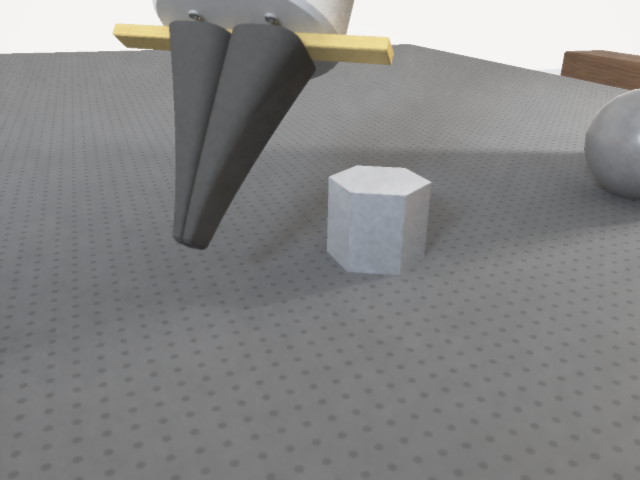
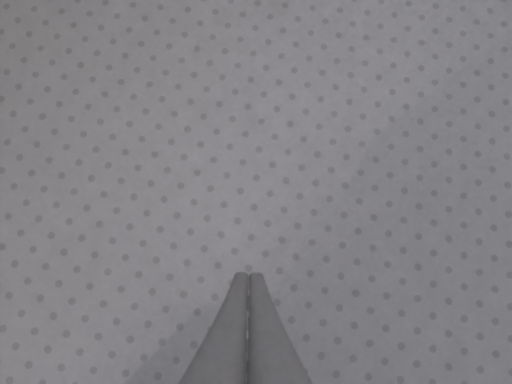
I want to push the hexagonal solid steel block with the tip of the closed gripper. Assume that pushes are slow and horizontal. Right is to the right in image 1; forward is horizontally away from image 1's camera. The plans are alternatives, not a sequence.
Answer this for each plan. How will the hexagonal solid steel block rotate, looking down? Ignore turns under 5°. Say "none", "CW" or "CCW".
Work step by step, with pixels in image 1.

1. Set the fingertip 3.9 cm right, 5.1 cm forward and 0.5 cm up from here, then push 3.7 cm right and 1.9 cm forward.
Center of mass: (377, 218)
Path: (294, 192) to (370, 181)
Looking along the push, its line passes 1.3 cm left of the center of mass.
Pushing on the left turns it clockwise.
Answer: CW

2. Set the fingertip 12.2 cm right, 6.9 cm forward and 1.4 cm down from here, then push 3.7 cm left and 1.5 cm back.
Center of mass: (377, 218)
Path: (459, 217) to (390, 227)
Looking along the push, its line passes 0.5 cm left of the center of mass.
Pushing on the left turns it clockwise.
Answer: CW
